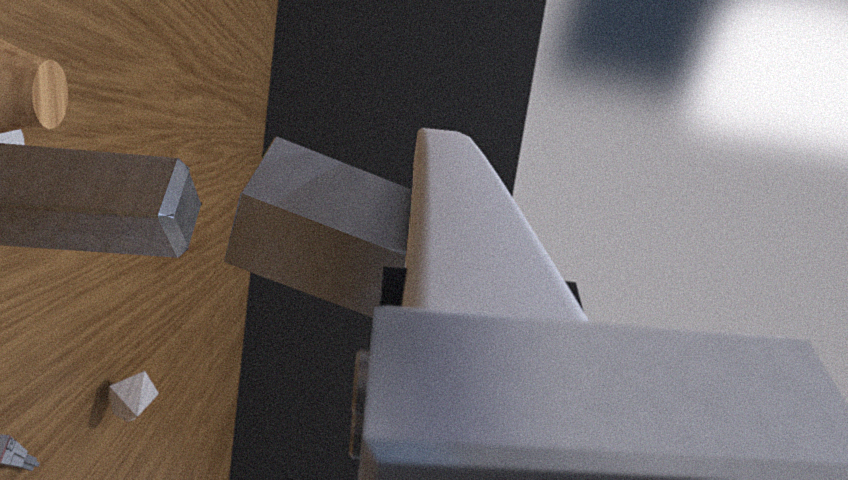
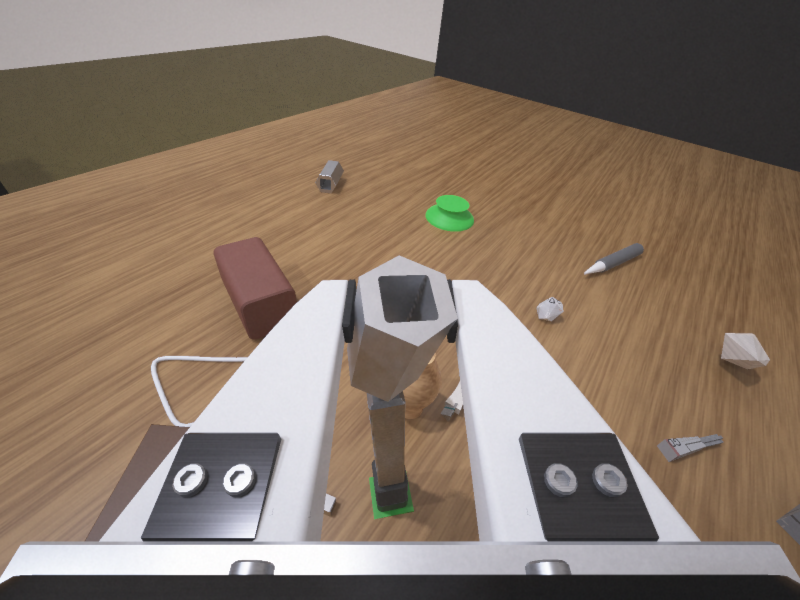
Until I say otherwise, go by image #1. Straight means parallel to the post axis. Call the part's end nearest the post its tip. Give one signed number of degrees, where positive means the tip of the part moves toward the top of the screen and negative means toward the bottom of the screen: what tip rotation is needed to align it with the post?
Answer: -17
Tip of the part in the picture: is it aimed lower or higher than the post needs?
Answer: higher
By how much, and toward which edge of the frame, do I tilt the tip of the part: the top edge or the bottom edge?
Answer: 17° toward the bottom edge
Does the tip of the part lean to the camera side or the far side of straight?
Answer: It leans to the far side, by 2°.
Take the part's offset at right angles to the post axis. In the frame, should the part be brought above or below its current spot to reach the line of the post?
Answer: Below
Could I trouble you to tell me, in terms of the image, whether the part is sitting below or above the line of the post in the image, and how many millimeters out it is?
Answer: Above, 2.0 mm
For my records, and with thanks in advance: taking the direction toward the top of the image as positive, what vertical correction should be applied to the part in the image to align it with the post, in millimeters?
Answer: -2.0 mm
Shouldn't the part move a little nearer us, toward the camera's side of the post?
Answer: Yes
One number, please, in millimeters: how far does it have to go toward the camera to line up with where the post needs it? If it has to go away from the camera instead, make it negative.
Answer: +1.5 mm
